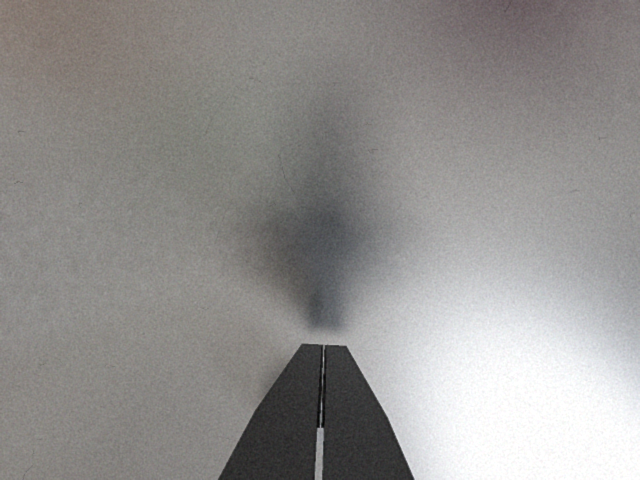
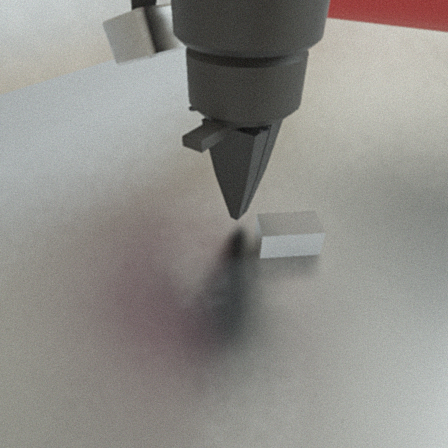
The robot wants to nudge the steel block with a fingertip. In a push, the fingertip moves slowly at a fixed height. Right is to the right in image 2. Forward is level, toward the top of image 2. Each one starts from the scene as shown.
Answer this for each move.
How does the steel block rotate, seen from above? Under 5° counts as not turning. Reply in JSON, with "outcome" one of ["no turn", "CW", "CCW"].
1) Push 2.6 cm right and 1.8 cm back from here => {"outcome": "CCW"}
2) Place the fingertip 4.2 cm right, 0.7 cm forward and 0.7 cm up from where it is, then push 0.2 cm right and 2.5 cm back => {"outcome": "CW"}
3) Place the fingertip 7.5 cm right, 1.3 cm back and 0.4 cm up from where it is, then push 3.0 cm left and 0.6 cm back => {"outcome": "no turn"}
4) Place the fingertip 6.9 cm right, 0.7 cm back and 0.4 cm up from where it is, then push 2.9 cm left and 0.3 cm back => {"outcome": "CCW"}
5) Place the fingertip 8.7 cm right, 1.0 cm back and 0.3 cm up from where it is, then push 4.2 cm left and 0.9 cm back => {"outcome": "no turn"}
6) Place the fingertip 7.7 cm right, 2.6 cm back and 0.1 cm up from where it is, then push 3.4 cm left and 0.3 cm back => {"outcome": "CW"}
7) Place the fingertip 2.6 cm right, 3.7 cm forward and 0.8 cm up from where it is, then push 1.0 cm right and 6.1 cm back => {"outcome": "CW"}
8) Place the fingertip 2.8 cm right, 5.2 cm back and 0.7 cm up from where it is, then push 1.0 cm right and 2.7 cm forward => {"outcome": "CCW"}
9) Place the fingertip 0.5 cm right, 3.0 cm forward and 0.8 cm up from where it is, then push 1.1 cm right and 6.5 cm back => {"outcome": "CCW"}
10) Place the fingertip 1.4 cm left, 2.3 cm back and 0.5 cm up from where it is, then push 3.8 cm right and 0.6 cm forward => {"outcome": "CW"}
